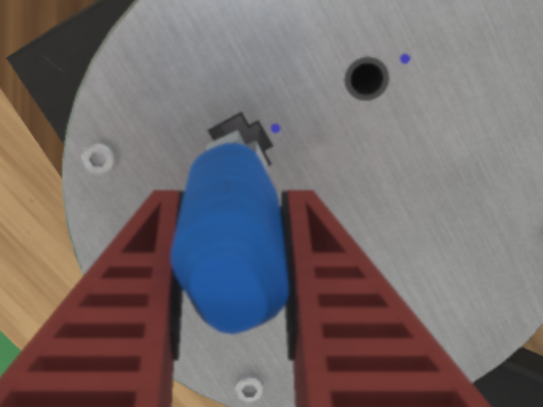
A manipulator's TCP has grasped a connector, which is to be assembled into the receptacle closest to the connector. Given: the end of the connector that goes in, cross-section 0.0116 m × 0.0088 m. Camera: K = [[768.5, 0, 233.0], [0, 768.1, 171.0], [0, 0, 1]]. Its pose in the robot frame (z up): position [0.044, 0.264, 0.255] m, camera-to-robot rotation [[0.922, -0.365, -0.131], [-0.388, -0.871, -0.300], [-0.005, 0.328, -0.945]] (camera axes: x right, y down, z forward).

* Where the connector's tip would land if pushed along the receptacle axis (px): (235, 140)
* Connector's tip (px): (235, 163)
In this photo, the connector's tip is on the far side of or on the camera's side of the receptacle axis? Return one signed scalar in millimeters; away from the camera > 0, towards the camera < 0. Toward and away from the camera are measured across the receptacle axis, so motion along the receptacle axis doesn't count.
-1.4
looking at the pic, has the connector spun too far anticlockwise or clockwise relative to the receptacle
clockwise
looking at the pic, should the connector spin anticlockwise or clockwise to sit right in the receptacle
anticlockwise
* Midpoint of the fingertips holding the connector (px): (233, 206)
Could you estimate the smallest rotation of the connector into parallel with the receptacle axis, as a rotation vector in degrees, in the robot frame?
[1, 1, 0]
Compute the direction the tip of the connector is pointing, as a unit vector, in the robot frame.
[0.01, -0.01, -1.00]
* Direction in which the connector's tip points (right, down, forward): [0.02, -0.32, 0.95]
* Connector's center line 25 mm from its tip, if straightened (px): (235, 212)
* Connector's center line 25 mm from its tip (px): (233, 211)
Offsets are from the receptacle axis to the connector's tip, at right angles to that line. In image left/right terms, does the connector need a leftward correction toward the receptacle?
No
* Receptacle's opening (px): (239, 147)
